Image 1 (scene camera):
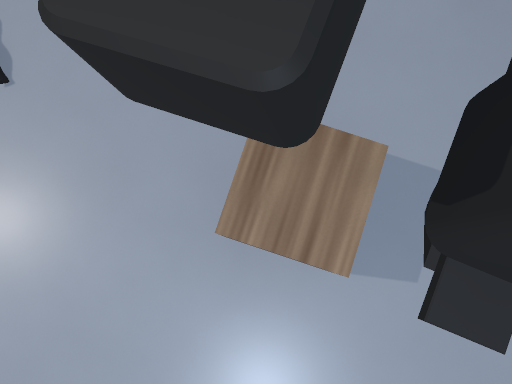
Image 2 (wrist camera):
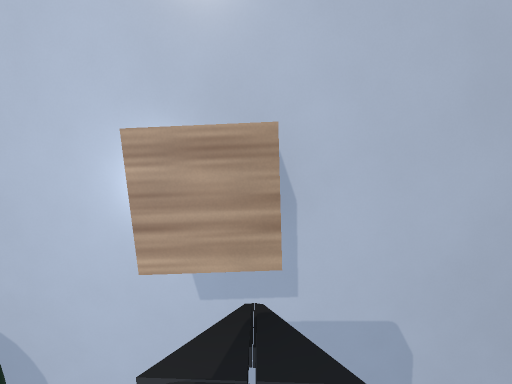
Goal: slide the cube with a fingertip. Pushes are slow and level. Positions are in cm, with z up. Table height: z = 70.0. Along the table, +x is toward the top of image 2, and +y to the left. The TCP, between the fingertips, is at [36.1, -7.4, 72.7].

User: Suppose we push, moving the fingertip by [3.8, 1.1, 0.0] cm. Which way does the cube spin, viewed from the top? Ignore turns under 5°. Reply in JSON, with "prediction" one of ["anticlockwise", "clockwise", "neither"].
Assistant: {"prediction": "neither"}

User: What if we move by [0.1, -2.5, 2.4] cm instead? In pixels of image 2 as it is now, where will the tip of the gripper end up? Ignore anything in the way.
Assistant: [321, 348]

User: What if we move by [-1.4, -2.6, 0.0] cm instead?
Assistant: [311, 338]

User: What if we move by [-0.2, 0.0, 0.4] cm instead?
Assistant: [253, 319]

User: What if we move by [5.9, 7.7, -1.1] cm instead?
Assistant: [81, 176]

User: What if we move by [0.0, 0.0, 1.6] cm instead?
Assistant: [253, 335]
